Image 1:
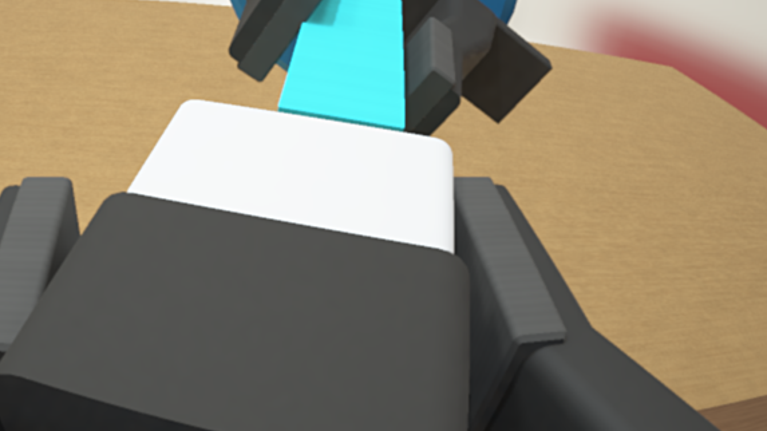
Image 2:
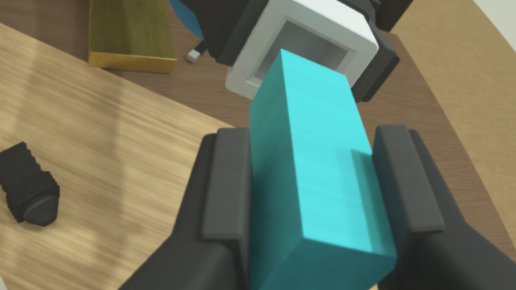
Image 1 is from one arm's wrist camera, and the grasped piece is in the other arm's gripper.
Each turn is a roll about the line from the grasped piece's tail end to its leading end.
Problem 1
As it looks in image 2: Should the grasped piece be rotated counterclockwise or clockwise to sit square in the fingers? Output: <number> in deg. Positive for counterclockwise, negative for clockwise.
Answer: 26.9
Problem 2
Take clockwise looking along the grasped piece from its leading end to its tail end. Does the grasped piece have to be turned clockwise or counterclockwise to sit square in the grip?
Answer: clockwise
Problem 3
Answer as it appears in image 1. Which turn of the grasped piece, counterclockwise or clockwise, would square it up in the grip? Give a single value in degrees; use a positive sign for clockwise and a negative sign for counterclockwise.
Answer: 26.9
